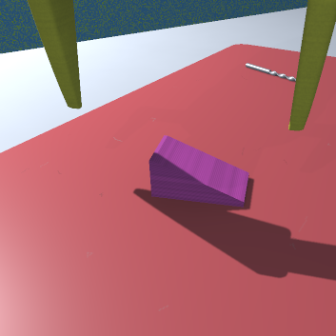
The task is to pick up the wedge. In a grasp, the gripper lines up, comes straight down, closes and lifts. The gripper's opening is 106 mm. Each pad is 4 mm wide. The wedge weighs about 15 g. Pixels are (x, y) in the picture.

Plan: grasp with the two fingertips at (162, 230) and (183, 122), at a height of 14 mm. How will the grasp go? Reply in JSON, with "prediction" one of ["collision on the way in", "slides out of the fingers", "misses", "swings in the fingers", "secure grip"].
{"prediction": "secure grip"}
